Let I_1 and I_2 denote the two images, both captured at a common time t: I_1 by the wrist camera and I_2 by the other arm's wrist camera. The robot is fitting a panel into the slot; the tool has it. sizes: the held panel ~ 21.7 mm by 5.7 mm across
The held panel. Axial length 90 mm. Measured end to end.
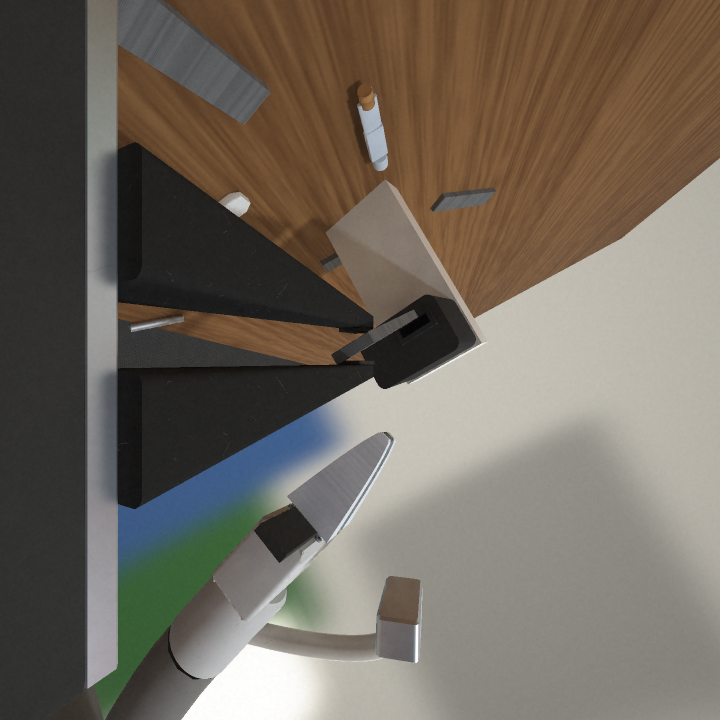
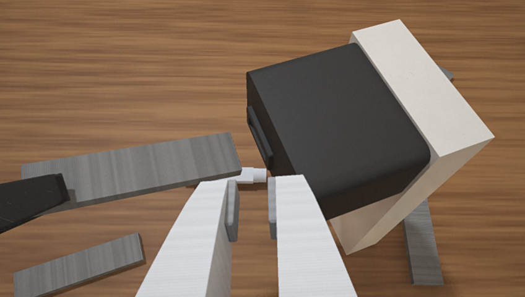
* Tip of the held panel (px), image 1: (402, 321)
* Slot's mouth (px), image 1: (413, 325)
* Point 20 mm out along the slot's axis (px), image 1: (402, 326)
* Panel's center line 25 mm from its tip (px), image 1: (392, 327)
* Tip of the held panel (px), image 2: (235, 153)
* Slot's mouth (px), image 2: (256, 138)
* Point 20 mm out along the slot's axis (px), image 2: (217, 150)
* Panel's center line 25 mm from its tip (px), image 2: (184, 162)
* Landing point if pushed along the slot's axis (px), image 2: (257, 145)
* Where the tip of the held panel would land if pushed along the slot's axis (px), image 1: (408, 321)
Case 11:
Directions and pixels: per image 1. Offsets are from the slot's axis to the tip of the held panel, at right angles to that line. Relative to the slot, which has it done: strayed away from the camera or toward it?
away
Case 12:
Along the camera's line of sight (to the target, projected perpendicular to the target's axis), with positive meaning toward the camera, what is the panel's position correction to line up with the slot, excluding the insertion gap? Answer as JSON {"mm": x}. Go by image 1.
{"mm": 3.7}
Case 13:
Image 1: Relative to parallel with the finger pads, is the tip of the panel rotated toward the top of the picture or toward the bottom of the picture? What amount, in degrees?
Up, 13°
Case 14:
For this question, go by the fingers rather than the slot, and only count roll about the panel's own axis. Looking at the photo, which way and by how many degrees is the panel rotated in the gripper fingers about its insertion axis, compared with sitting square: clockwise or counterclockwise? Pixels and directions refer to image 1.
counterclockwise, 28°
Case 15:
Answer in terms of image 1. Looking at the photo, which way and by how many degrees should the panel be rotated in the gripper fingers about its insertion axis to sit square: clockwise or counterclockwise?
clockwise, 28°
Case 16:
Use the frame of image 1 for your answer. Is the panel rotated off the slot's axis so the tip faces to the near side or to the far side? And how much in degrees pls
Far side, 8°
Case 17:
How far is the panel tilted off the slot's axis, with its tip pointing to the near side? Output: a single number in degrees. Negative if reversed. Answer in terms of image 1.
-8
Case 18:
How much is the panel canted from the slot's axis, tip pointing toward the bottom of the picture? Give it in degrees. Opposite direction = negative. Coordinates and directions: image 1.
-8
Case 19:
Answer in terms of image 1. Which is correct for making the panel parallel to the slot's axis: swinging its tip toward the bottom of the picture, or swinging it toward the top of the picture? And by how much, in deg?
Down, 8°
